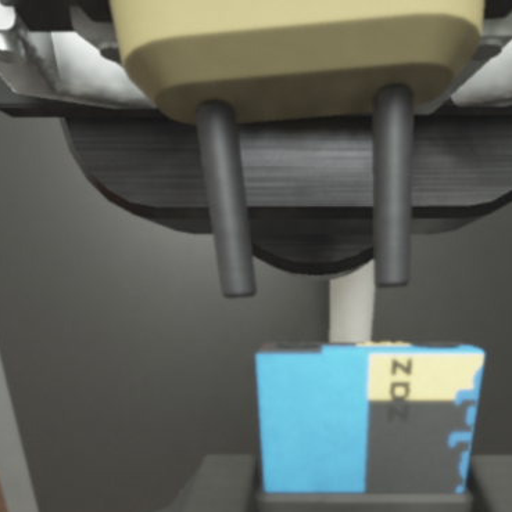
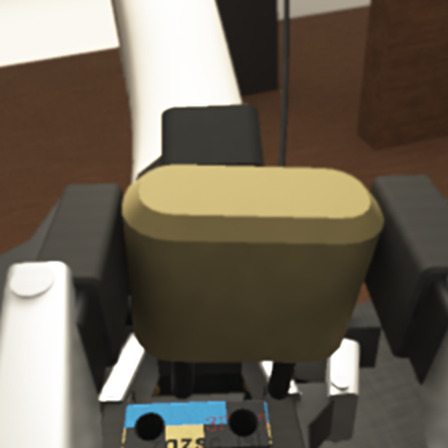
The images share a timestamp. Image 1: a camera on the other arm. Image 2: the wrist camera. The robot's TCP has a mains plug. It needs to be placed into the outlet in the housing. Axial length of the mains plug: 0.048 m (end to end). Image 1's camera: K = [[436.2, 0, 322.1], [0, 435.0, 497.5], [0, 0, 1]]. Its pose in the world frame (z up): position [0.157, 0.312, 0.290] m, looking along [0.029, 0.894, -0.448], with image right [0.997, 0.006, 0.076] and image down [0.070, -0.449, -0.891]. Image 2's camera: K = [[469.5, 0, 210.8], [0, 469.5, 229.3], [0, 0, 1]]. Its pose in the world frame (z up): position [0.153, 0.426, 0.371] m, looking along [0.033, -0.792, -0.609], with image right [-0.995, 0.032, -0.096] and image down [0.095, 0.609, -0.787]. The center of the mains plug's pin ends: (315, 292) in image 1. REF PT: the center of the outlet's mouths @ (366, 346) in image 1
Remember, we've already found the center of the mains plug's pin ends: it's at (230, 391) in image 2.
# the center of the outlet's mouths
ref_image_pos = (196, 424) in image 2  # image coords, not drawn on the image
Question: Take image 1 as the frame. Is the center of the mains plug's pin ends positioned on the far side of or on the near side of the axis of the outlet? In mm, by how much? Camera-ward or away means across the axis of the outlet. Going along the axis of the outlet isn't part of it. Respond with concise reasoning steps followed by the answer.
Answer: Image 1: tip at (315, 292), outlet at (366, 346)
Image 2: tip at (230, 391), outlet at (196, 424)
Let g be the gap along the axis, d the offset away from image 1's camera, and s the offset to the right in image 1
s ≈ -6.9 mm
In image 1 it looks 6.3 mm out along the axis: 0.99 g + 0.11 d + 0.01 s = 6.3
In image 2 it looks 5.5 mm out along the axis: 0.48 g - 0.87 d + 0.09 s = 5.5
Solving: g = 6.8 mm, d = -3.3 mm
Answer: Near side, 3.3 mm

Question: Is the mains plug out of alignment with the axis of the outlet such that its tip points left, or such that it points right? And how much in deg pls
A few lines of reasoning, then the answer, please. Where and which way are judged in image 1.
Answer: Tip at (315, 292)
20 mm back along its center line: (302, 82)
If it were straight, that would be at (314, 82)
The difference has a component of 11.8 px left
At about 9.51 px/mm, that's 11.8 / 9.51 = 1.2 mm
Its tail end leans asin(1.2 / 20) = 3° that way, so its tip points right
Answer: Right, 3°
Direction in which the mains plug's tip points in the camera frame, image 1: [0.06, 0.90, 0.43]
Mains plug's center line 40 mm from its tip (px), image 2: (249, 235)
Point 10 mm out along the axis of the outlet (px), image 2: (194, 397)
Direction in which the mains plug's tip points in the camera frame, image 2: [-0.04, 0.78, 0.62]
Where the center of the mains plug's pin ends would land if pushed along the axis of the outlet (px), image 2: (230, 409)
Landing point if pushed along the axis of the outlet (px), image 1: (315, 348)
